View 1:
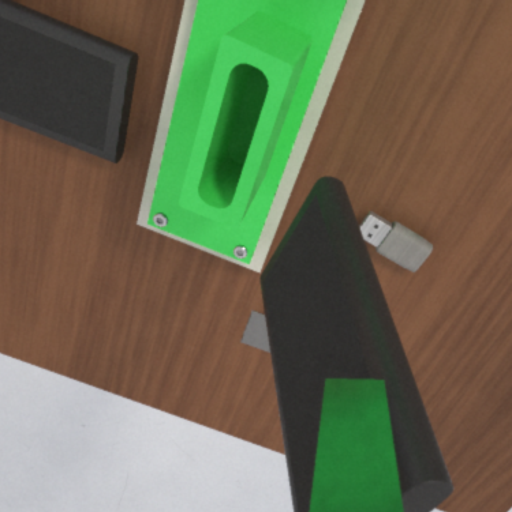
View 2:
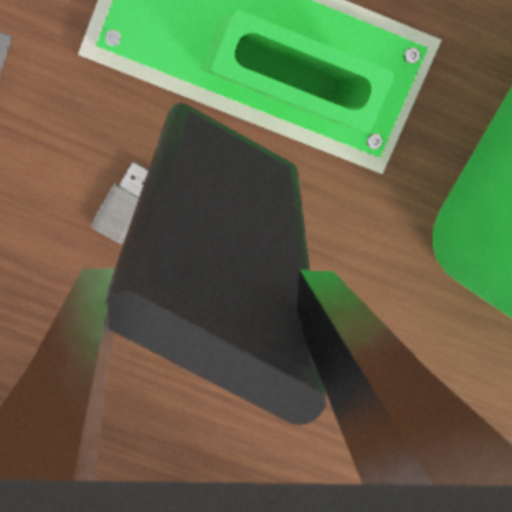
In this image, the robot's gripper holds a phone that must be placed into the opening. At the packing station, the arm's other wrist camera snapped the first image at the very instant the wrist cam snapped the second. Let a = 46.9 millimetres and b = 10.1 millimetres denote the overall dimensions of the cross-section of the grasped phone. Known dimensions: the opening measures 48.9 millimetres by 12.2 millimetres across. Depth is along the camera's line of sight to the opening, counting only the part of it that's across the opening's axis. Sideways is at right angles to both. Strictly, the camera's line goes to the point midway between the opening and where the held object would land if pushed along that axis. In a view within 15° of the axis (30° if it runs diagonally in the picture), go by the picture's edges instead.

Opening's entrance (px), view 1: [231, 141]
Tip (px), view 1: [300, 236]
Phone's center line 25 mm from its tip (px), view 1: [312, 286]
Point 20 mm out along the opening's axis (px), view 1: [214, 164]
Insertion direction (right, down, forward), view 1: [0.08, -0.59, 0.80]
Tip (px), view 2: [232, 145]
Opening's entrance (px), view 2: [303, 71]
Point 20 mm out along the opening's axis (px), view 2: [318, 72]
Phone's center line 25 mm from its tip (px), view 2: [229, 179]
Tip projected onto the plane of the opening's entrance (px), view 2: [227, 141]
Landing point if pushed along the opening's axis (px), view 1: [305, 218]

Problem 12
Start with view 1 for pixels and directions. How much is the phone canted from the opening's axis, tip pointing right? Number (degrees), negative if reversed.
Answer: -19

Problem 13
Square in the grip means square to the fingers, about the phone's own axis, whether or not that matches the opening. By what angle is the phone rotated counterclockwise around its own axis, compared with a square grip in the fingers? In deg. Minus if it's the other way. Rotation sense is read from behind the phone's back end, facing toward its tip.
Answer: -28

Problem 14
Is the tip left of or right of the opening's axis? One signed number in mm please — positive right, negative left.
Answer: 32.6

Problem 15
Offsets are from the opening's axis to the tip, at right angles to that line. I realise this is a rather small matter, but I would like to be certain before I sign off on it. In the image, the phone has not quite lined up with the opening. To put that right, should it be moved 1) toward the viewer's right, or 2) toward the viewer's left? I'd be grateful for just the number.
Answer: 2

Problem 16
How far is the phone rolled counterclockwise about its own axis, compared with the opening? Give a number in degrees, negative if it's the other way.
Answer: -8

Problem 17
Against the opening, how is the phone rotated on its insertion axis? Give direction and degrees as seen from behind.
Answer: Clockwise 8°

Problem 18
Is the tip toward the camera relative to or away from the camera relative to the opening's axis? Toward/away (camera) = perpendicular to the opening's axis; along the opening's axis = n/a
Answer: Away

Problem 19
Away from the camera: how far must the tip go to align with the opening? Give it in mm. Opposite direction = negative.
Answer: -11.7

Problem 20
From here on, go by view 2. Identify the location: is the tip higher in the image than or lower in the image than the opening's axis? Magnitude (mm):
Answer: Lower, 23.6 mm

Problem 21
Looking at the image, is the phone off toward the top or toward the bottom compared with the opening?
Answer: It's off toward the bottom of the image.

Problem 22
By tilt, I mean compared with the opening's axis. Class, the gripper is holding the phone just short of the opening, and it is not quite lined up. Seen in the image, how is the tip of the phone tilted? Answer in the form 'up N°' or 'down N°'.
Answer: up 16°

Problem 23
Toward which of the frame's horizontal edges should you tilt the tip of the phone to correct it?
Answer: Toward the bottom edge
